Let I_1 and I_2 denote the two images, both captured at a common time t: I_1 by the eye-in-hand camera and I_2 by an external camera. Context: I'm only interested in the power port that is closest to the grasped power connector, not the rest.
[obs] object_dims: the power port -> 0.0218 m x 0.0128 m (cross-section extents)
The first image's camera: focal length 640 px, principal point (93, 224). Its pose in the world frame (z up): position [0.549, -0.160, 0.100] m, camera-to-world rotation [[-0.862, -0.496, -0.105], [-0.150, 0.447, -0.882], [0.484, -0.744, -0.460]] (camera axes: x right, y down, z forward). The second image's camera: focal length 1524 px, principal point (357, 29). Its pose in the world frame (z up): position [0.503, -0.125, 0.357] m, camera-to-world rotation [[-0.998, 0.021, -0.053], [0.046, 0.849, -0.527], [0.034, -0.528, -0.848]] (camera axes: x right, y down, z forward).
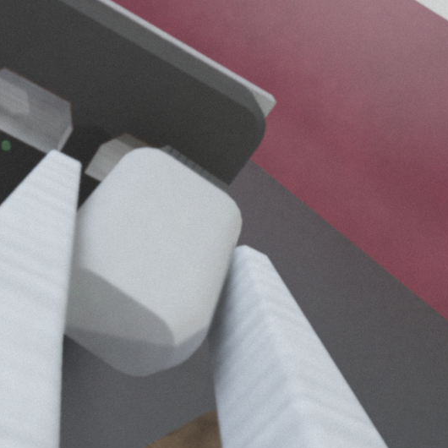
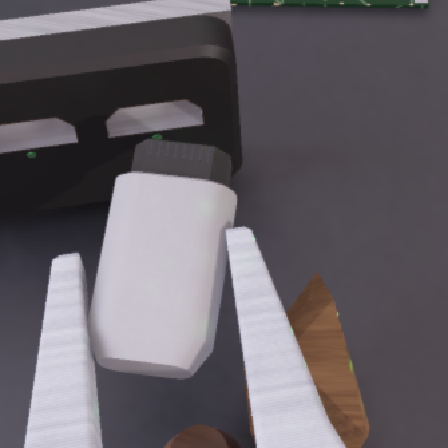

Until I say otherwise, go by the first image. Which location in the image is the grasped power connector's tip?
(183, 187)

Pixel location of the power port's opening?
(141, 172)

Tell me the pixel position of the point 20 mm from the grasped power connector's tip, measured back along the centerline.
(158, 232)

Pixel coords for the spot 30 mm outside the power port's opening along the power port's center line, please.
(145, 243)

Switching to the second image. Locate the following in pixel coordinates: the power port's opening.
(154, 117)

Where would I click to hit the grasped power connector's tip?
(183, 151)

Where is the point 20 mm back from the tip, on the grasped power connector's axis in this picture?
(168, 237)

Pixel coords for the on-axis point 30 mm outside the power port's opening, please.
(169, 236)

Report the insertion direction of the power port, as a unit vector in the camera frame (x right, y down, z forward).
[-0.18, -0.84, 0.51]

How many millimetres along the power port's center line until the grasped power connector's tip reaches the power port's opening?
13.3 mm

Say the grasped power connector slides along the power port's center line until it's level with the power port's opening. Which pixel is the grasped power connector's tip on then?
(176, 100)

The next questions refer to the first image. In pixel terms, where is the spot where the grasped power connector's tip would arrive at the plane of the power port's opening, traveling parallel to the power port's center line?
(178, 160)

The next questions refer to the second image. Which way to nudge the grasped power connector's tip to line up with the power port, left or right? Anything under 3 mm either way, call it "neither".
Left

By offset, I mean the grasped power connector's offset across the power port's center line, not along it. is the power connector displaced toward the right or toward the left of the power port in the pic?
toward the right

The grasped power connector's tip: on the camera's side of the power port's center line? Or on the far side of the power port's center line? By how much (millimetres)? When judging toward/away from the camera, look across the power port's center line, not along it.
6.7 mm to the camera's side

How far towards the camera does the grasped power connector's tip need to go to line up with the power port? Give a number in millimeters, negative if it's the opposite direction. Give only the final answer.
-6.7

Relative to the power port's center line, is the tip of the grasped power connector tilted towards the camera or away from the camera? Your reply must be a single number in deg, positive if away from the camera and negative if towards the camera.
-6.7

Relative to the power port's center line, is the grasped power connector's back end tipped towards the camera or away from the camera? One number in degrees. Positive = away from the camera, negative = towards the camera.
6.7

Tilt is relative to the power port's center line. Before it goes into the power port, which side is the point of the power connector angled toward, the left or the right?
It's angled toward the right.

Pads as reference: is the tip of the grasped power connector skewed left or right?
Right

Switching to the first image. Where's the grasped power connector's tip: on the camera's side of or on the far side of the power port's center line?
Camera's side

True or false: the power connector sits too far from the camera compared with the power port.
False

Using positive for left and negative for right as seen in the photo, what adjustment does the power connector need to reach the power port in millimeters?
+8.5 mm

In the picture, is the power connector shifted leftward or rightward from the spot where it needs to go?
It's shifted rightward.
